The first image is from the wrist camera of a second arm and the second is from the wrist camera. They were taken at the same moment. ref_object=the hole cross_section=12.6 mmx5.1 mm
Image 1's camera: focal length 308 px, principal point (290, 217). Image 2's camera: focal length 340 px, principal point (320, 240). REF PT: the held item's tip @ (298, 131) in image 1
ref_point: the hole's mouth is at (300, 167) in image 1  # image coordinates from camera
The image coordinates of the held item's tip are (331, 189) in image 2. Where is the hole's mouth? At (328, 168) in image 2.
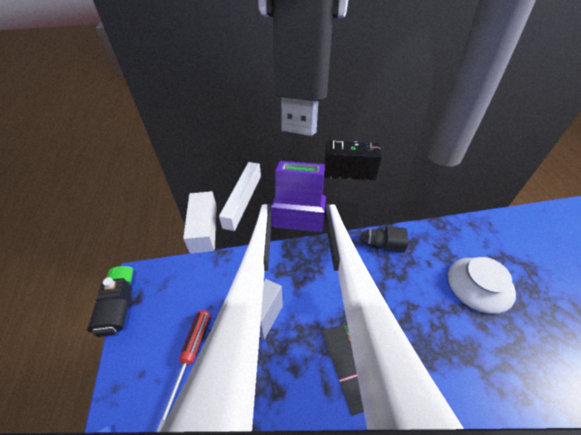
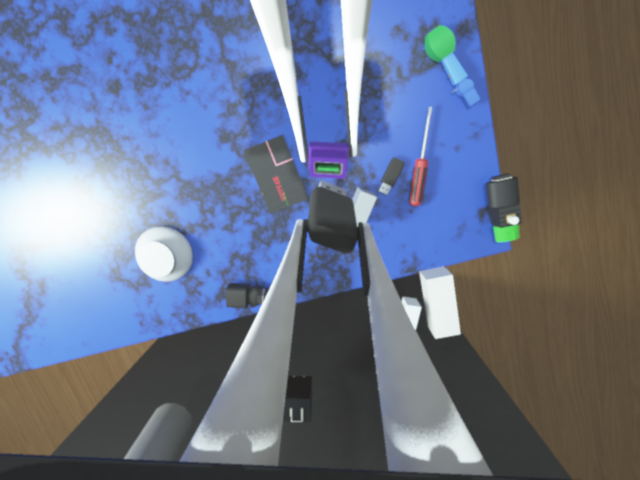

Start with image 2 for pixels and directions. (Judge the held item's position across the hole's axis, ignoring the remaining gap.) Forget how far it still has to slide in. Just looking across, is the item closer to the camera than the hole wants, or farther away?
farther away
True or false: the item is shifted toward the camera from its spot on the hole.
False
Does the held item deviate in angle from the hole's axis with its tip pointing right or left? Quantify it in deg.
0°
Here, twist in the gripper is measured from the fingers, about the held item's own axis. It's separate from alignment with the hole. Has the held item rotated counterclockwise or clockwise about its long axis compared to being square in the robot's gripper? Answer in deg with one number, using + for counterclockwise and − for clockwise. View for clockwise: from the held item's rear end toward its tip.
-19
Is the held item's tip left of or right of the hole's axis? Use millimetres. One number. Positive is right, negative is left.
1.5
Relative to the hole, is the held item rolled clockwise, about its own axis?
Yes
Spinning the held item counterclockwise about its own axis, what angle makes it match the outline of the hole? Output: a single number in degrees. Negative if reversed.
19
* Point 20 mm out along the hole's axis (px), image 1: (303, 111)
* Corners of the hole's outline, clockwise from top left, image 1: (284, 163), (318, 166), (317, 171), (282, 168)
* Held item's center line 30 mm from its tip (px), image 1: (301, 35)
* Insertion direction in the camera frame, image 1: [-0.02, 0.84, 0.53]
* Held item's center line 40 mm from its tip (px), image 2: (332, 232)
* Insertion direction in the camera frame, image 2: [0.03, -0.51, 0.86]
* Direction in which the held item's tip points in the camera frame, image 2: [0.02, -0.51, 0.86]
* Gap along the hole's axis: 11.2 mm
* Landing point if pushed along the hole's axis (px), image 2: (331, 180)
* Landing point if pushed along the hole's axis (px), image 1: (297, 161)
